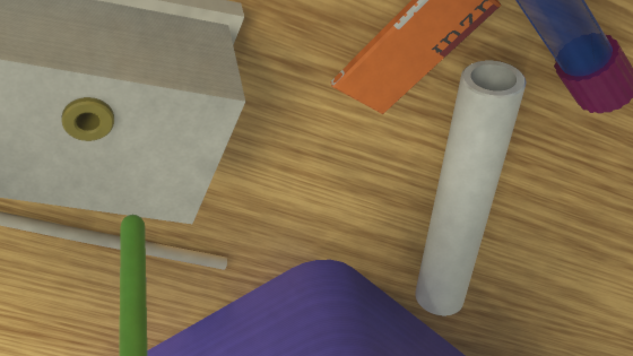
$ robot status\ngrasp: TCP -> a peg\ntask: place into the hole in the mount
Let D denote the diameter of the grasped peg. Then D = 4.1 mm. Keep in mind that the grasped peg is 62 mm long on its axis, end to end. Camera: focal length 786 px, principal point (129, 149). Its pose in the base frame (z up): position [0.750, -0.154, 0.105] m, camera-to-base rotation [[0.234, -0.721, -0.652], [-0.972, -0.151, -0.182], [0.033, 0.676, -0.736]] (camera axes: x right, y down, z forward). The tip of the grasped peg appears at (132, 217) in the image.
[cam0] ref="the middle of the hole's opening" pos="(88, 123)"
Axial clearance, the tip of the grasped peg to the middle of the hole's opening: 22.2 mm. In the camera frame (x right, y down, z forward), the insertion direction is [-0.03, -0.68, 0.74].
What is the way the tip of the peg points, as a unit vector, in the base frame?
[0.01, -0.03, -1.00]

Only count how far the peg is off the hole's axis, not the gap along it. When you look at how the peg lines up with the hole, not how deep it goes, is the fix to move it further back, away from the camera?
No

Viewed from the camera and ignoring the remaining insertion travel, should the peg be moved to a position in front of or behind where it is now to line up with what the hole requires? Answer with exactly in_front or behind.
in_front

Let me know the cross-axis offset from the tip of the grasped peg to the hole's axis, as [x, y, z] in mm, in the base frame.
[0.4, 8.0, 0.0]

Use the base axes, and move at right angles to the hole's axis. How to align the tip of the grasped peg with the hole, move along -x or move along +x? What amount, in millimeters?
+x, 0.4 mm

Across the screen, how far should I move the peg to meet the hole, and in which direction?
7.6 mm to the left
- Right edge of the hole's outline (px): (100, 122)
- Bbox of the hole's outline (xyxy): [75, 113, 100, 132]
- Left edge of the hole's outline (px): (75, 123)
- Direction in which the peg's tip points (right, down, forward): [0.00, -0.68, 0.74]
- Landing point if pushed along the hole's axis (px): (128, 131)
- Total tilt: 2°
